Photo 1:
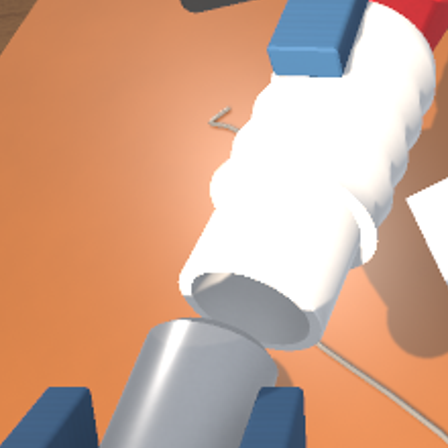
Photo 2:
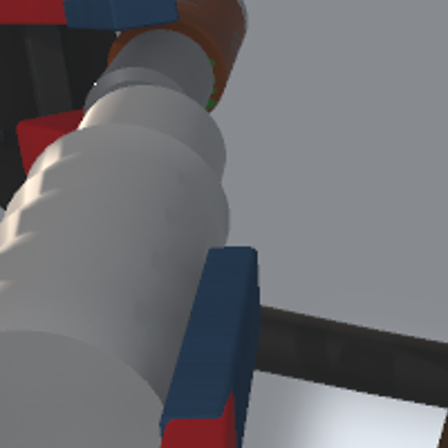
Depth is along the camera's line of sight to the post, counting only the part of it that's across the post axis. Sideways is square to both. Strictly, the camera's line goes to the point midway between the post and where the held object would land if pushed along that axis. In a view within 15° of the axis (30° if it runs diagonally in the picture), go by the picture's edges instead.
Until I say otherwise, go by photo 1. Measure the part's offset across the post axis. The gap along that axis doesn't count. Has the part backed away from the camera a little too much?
Yes

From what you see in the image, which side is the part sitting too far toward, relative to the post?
The right

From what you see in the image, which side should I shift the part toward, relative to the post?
The left

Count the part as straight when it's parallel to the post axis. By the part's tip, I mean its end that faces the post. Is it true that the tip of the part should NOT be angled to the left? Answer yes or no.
yes

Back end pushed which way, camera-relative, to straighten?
Away from the camera.
